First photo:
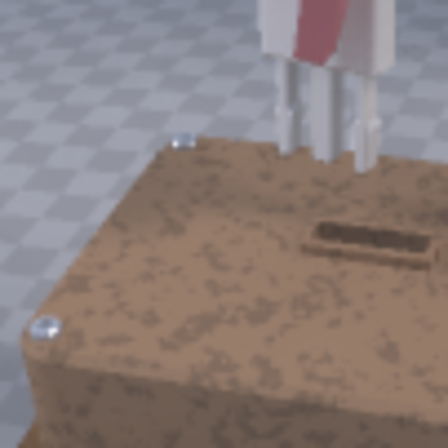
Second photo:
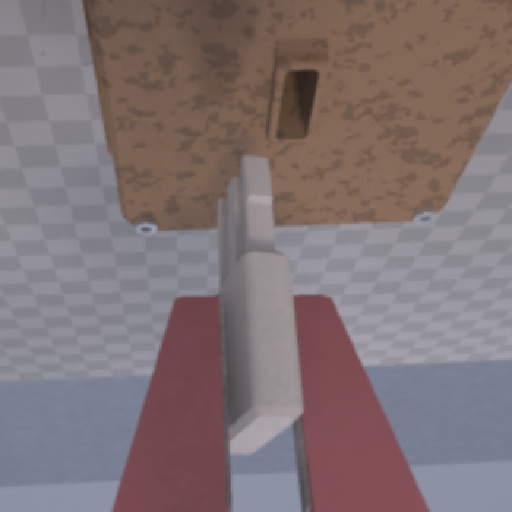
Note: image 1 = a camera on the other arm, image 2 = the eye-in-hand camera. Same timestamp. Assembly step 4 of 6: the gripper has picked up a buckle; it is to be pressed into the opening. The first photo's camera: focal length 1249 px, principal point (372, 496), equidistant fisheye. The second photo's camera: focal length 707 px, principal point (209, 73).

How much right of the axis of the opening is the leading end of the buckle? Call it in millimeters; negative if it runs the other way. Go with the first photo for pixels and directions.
-7
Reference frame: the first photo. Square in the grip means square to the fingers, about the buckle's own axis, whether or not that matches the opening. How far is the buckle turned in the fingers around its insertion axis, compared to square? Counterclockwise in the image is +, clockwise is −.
-15°
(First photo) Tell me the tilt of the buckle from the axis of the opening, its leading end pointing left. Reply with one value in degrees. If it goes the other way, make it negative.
1
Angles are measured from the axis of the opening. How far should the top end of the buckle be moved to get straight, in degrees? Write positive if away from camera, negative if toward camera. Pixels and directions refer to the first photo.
-2°
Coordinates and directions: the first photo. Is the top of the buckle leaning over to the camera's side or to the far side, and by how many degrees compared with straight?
To the far side, 2 degrees.
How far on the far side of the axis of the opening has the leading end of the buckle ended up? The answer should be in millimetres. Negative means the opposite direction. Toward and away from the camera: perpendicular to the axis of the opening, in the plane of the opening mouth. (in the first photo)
12
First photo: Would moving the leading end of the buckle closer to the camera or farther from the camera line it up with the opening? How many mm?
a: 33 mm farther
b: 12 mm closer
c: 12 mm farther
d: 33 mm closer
b
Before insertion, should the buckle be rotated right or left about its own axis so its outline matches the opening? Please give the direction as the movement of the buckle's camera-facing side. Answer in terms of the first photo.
right
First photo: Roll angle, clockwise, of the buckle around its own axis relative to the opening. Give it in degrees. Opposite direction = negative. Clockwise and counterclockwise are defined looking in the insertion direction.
15
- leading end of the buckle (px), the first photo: (327, 157)
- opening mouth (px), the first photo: (371, 237)
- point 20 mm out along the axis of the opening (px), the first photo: (371, 133)
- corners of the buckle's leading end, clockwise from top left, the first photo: (279, 152), (292, 142), (376, 163), (364, 173)
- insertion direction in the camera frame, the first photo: [0.00, 0.71, 0.70]
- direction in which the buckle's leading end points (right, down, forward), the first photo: [-0.01, 0.74, 0.68]
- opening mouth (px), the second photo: (296, 106)
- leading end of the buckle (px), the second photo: (241, 181)
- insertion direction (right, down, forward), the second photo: [-0.05, -0.76, 0.65]
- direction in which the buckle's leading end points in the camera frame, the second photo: [-0.01, -0.76, 0.65]
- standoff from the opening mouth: 9 mm
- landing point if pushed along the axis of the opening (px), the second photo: (238, 141)
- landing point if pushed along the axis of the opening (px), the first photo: (328, 200)
